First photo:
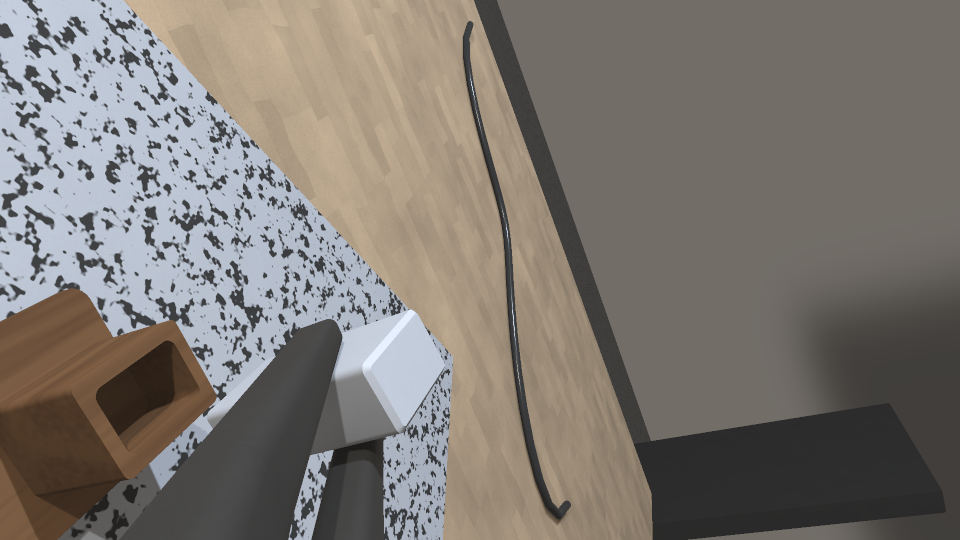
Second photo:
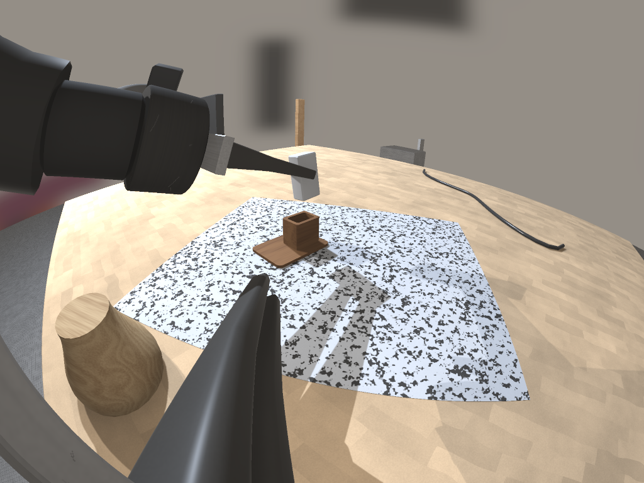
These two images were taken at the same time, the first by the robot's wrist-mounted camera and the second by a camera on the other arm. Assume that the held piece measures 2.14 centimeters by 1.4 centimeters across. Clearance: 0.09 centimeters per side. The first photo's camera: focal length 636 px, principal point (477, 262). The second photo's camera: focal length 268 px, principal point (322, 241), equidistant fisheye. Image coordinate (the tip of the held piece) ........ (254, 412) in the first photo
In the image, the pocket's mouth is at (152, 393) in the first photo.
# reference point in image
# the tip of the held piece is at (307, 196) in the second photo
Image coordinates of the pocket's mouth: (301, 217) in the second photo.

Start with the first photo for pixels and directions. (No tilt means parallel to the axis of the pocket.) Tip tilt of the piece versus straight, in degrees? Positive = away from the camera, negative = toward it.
+7°
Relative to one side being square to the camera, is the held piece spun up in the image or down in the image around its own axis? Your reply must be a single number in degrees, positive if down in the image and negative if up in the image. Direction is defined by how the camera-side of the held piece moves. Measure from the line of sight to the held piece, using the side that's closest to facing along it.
23
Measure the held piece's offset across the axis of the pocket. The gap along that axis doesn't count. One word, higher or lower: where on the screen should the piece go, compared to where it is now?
higher
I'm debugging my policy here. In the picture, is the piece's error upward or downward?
Downward
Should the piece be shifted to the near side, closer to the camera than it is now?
Yes
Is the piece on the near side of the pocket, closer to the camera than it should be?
No
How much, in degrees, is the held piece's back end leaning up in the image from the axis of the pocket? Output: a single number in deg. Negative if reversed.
3
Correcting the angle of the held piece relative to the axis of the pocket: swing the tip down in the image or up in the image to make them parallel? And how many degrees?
up, 3°
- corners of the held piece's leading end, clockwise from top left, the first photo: (206, 417), (267, 363), (296, 408), (240, 467)
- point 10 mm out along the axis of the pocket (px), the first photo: (187, 385)
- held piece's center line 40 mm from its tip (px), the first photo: (410, 366)
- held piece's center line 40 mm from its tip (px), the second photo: (301, 153)
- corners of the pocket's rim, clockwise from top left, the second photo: (286, 218), (304, 212), (315, 216), (297, 223)
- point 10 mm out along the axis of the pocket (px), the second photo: (301, 207)
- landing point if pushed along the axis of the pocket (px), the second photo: (306, 220)
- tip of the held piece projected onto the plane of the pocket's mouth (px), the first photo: (170, 431)
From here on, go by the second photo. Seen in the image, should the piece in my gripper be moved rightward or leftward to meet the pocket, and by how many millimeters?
Leftward, 6 mm
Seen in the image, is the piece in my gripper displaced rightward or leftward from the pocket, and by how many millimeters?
Rightward, 6 mm
